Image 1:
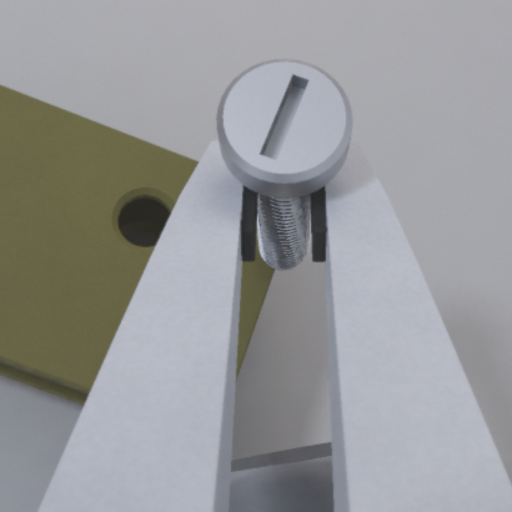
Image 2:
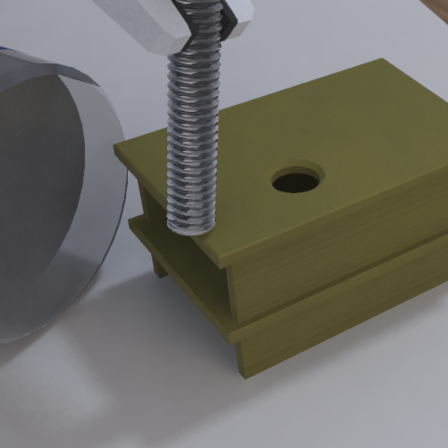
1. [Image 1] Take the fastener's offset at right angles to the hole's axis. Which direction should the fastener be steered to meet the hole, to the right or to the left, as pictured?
It should be steered to the left.

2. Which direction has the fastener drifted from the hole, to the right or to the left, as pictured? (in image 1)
It has drifted to the right.

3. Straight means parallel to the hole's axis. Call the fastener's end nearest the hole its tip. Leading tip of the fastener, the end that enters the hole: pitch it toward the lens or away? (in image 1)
Toward the lens

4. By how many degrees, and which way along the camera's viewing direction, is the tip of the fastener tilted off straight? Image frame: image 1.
3.9° away from the camera

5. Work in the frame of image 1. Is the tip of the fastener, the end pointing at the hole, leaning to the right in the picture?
Yes

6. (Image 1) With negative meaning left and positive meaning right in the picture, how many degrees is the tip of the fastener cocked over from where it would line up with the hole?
10.2°

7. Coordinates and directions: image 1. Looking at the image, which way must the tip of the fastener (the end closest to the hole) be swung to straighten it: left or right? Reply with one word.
left
